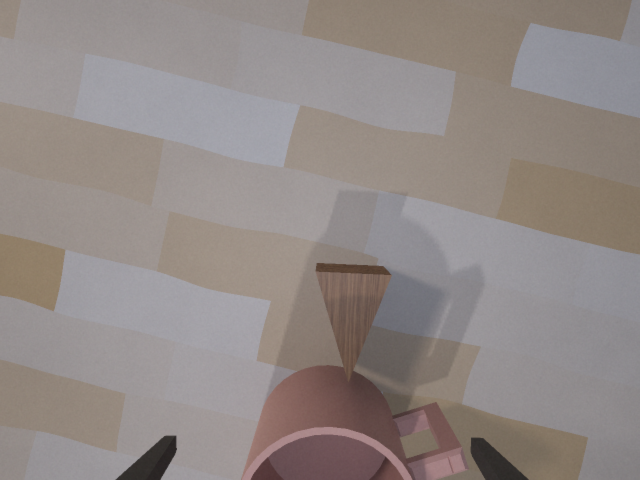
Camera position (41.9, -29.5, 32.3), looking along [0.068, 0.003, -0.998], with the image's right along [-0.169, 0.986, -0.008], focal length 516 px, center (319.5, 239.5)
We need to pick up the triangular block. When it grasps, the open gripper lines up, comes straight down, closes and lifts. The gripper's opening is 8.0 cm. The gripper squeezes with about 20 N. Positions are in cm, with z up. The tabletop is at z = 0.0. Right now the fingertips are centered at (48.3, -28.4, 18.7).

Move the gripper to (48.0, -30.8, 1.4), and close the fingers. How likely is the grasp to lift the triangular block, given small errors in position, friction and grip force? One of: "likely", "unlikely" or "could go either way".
unlikely
